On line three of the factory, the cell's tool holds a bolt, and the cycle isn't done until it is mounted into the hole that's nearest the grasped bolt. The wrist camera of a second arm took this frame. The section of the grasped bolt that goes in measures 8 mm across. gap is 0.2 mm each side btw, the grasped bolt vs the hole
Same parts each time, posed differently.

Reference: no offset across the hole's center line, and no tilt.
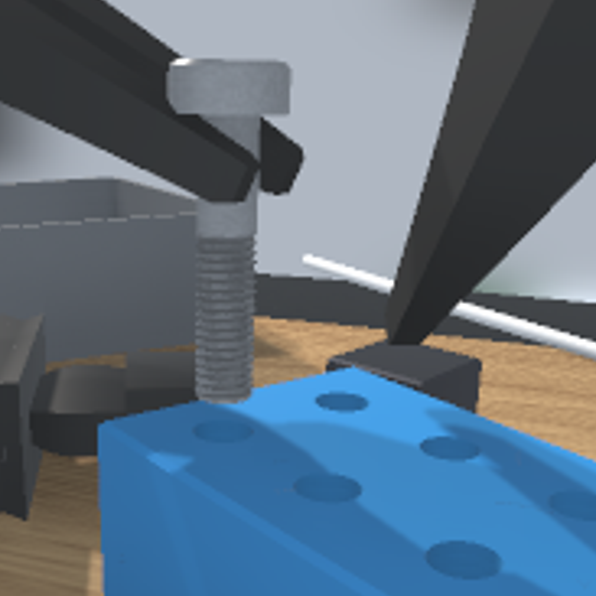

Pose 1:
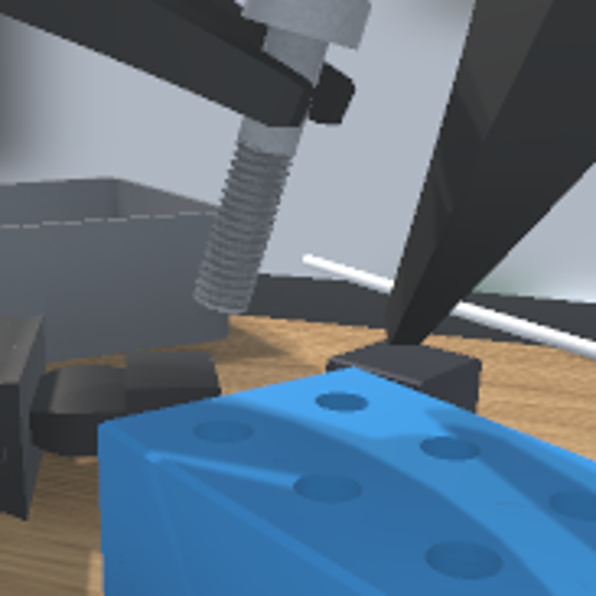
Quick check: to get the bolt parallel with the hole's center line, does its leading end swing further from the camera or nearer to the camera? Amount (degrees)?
nearer, 5°
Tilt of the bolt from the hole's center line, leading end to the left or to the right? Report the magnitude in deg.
left, 14°

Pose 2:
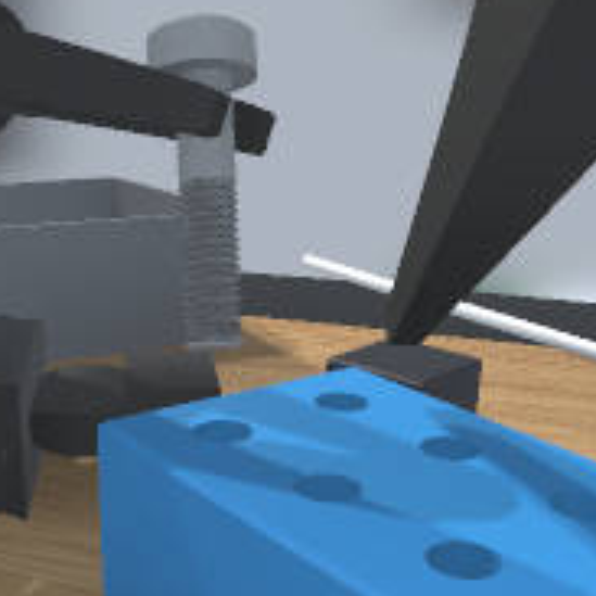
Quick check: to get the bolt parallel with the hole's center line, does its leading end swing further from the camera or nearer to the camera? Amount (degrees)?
further, 21°
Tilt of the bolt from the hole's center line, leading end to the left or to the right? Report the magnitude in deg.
right, 4°

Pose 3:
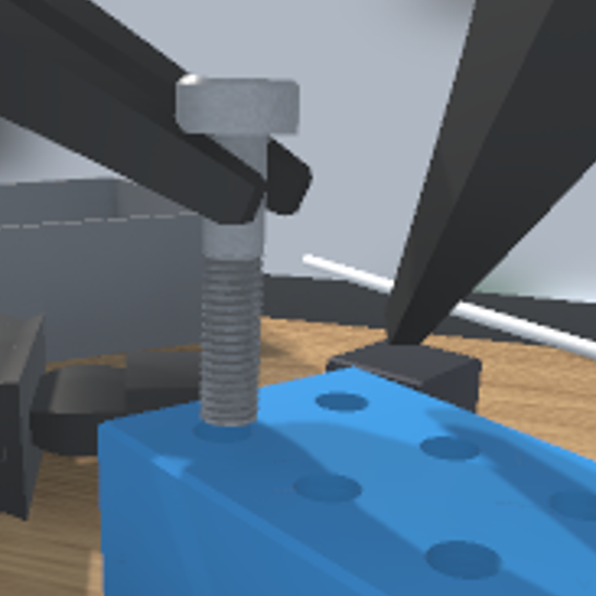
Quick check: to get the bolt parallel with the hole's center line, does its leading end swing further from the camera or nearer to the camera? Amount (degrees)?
0°
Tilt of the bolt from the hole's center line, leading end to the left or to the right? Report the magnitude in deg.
0°

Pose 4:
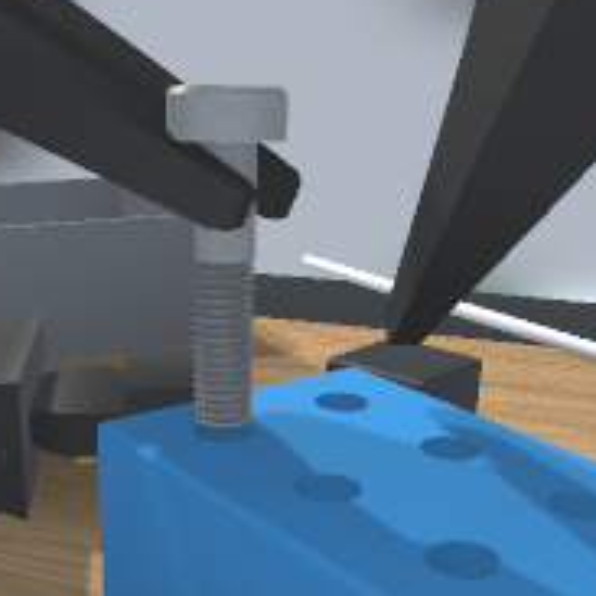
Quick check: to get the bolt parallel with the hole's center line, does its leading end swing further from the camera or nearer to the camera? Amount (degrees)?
0°
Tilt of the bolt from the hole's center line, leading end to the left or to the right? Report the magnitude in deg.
0°
